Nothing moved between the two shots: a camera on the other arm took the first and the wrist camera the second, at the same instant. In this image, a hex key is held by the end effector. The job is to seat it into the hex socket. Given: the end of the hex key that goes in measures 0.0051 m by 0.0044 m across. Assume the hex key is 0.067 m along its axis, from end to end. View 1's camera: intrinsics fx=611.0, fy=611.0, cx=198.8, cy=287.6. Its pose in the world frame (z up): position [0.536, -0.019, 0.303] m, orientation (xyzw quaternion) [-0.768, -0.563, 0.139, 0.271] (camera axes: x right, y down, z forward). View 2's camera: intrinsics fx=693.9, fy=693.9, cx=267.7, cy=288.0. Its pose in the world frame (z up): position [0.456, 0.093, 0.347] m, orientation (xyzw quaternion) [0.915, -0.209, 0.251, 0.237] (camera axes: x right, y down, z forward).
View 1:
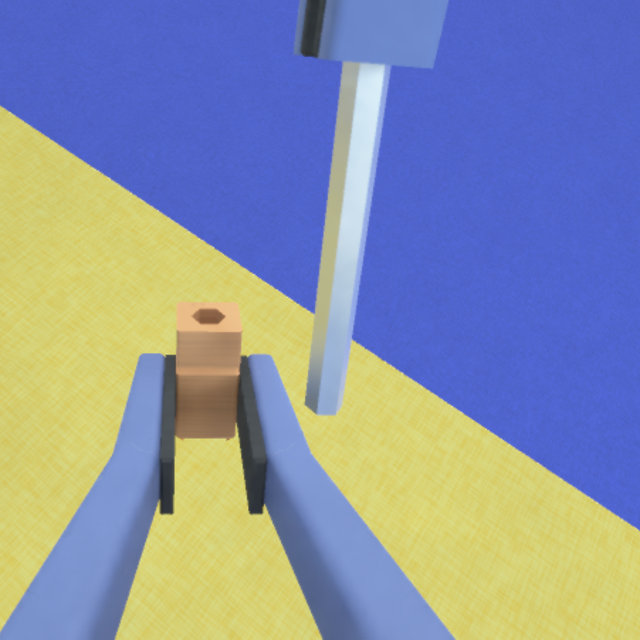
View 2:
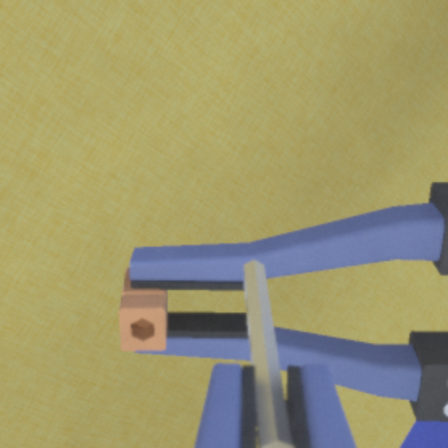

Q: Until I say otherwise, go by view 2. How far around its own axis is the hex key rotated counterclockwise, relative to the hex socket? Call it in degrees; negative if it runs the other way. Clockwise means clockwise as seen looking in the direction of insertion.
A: -1
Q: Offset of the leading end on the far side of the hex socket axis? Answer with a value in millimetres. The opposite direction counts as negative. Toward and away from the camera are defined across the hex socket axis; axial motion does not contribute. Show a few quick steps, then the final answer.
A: View 2: leading end at (253, 269), hex socket at (142, 329)
View 1: leading end at (323, 406), hex socket at (208, 316)
Let g be the gap along the axis, d the offset away from view 2's camera, and s the offset to the right in view 2
s ≈ 25.2 mm
In view 2 it looks -15.3 mm out along the axis: 0.49 g + 0.86 d - 0.14 s = -15.3
In view 1 it looks -11.7 mm out along the axis: 0.87 g - 0.04 d - 0.5 s = -11.7
Solving: g = 0.4 mm, d = -13.9 mm
Answer: -13.9
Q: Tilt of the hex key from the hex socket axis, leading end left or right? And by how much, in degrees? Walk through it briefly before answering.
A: Leading end at (253, 269)
50 mm back along its center line: (269, 403)
If it were straight, that would be at (283, 402)
The difference has a component of 13.7 px left
At about 6.39 px/mm, that's 13.7 / 6.39 = 2.1 mm
Its rear end leans asin(2.1 / 50) = 2° that way, so its leading end points right
Answer: 2° right
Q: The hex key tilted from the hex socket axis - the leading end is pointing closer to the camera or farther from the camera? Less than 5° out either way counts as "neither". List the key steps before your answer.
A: If it were straight, the hex key would be seen about 25° from end-on
It's seen about 25° from end-on
Its rear end leans 25 - 25 = 0°
Answer: neither
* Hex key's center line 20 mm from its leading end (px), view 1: (340, 271)
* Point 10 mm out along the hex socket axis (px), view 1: (210, 263)
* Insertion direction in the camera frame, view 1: [-0.03, 0.89, 0.46]
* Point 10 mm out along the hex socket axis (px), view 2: (140, 353)
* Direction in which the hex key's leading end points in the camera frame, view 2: [-0.07, -0.44, 0.89]
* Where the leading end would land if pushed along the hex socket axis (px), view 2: (253, 269)
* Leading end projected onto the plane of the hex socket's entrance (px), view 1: (322, 408)
